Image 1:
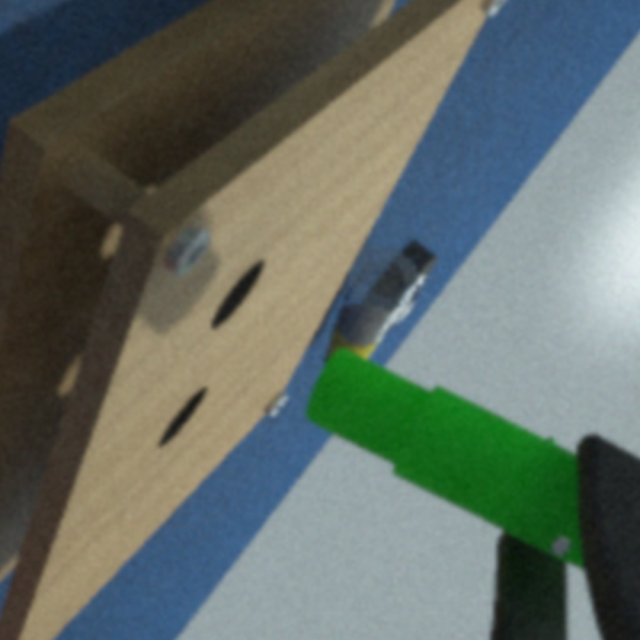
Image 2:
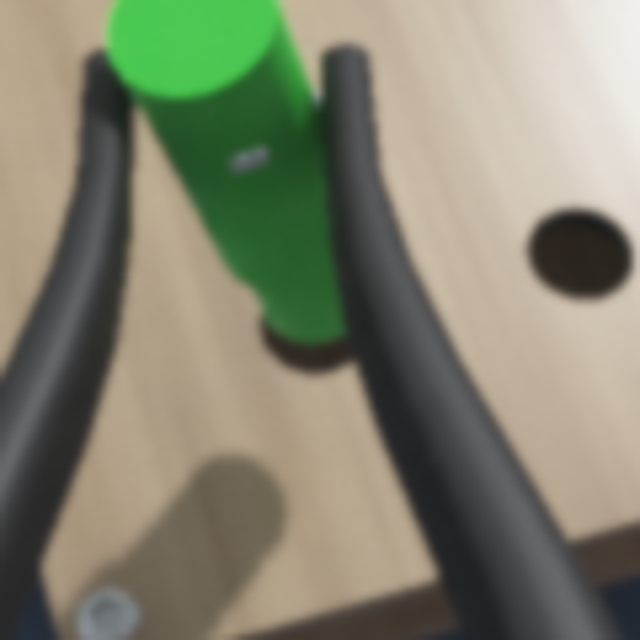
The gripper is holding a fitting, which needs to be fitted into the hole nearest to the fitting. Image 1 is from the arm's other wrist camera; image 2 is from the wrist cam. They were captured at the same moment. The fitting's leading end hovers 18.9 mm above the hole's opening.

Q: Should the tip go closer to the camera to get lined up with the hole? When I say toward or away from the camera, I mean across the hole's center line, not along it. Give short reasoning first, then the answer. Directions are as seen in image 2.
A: Image 2: tip at (317, 292), hole at (314, 324)
Image 1: tip at (326, 384), hole at (237, 294)
Let g be the gap along the axis, d the offset away from image 2's camera, and s the offset to the right in image 2
s ≈ 0.1 mm
In image 2 it looks 3.5 mm out along the axis: 0.46 g + 0.89 d = 3.5
In image 1 it looks 17.5 mm out along the axis: 0.98 g + 0.17 d + 0.09 s = 17.5
Solving: g = 18.9 mm, d = -5.8 mm
=> No
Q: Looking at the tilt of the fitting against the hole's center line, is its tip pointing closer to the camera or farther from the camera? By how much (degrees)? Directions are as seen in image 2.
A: Farther, 3°
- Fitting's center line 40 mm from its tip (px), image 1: (565, 505)
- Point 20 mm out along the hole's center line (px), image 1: (345, 375)
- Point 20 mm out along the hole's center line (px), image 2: (319, 241)
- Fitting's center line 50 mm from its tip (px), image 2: (204, 47)
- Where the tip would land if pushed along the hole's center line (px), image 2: (312, 369)
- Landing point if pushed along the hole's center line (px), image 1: (220, 305)
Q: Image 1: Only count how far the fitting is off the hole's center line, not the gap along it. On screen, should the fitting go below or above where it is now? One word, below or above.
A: above
